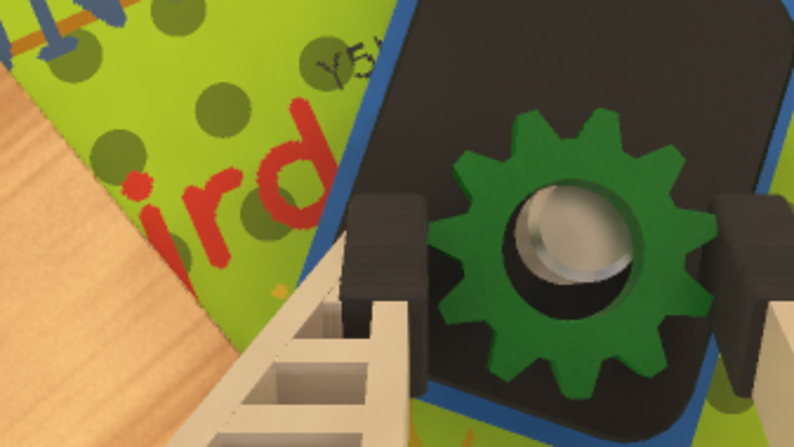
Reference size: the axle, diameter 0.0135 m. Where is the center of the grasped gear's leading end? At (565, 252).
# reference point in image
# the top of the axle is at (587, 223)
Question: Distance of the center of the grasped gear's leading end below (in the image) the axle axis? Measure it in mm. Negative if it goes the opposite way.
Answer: 3

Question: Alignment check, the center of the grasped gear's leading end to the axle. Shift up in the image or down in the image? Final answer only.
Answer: Up

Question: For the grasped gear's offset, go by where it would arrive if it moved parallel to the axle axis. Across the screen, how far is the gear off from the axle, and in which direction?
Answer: 3 mm to the left

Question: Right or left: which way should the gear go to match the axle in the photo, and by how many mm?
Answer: Right, 3 mm

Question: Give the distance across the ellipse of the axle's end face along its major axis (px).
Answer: 96

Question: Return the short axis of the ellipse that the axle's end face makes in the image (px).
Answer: 94

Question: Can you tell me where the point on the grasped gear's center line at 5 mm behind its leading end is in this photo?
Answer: (571, 250)

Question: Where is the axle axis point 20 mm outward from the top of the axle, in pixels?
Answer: (614, 210)

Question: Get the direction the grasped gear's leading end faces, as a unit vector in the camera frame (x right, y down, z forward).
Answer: [0.00, 0.12, 0.99]

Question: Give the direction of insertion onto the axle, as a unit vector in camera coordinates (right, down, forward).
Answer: [0.00, 0.12, 0.99]

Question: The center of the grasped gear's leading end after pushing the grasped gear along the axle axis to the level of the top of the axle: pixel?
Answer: (564, 252)
